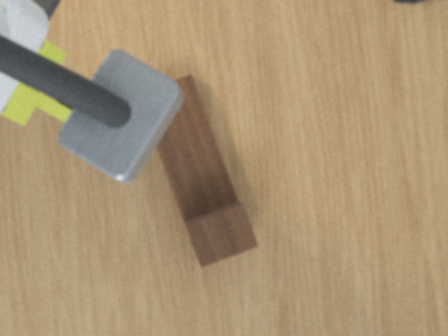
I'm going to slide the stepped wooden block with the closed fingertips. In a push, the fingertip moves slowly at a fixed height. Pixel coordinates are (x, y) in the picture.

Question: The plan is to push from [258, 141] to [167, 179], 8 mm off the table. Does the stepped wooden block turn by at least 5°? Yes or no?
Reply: Yes
